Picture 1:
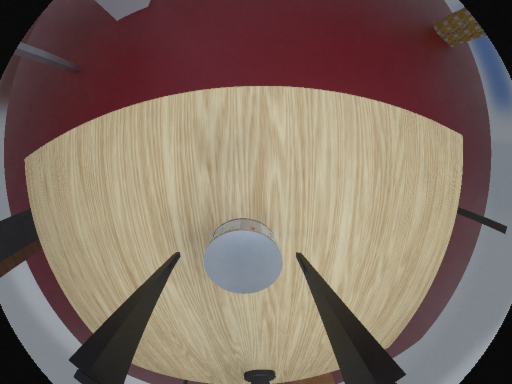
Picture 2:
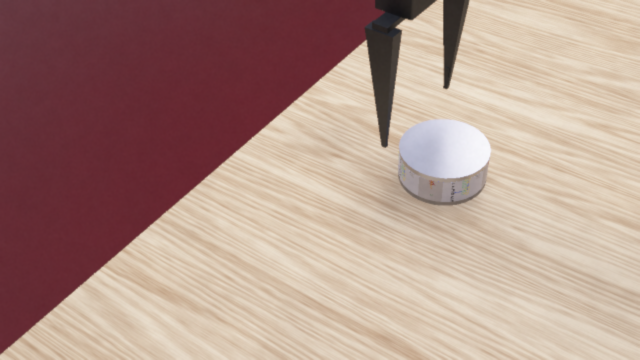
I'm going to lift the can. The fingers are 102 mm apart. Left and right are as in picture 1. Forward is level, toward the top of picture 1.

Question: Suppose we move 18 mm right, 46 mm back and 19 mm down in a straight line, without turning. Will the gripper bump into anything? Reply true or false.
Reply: false
